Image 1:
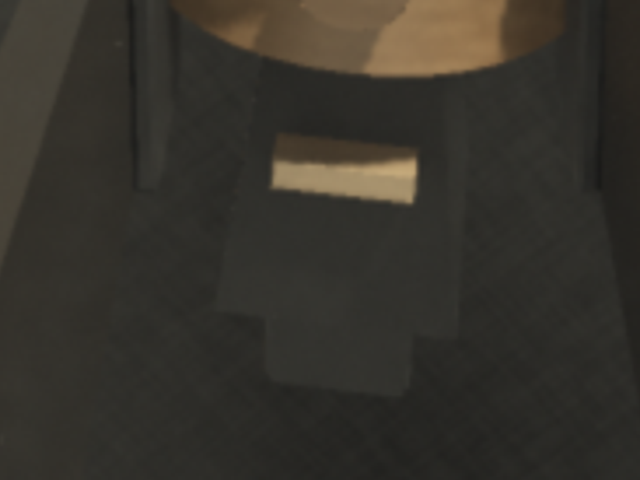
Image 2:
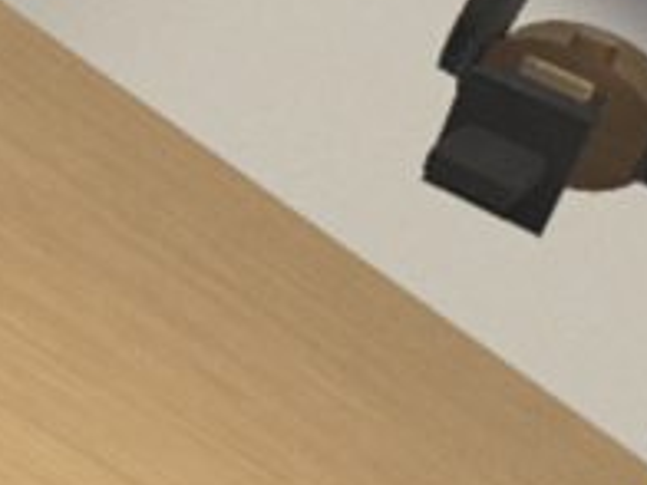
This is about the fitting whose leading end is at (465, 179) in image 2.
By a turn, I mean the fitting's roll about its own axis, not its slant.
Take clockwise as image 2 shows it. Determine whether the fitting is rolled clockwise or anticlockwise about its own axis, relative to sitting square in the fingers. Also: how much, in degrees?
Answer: Anticlockwise, 6°

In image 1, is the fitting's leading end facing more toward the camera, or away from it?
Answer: Away

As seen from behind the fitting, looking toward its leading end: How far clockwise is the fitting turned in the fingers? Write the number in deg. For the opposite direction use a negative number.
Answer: +6
